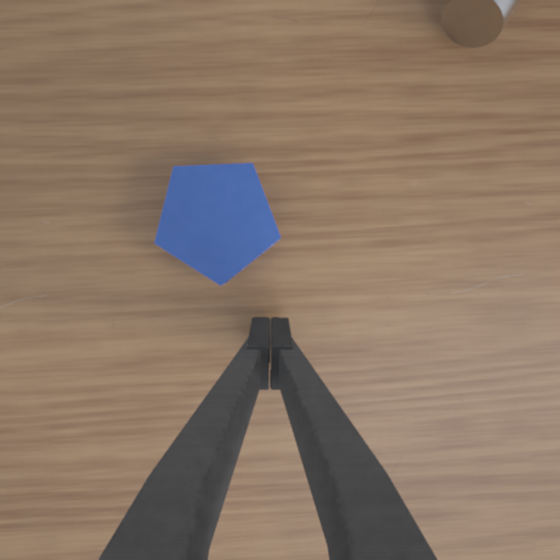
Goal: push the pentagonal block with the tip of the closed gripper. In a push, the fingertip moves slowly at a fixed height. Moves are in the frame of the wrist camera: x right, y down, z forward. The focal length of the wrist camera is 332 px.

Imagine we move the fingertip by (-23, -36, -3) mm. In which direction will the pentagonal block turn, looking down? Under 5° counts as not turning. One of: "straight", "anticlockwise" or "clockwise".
clockwise

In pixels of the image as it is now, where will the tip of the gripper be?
(211, 245)

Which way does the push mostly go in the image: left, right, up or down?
up

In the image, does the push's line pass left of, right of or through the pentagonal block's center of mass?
Left of it

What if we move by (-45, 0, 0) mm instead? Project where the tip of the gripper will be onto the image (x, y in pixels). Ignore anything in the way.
(157, 335)

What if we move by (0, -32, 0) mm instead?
(270, 256)
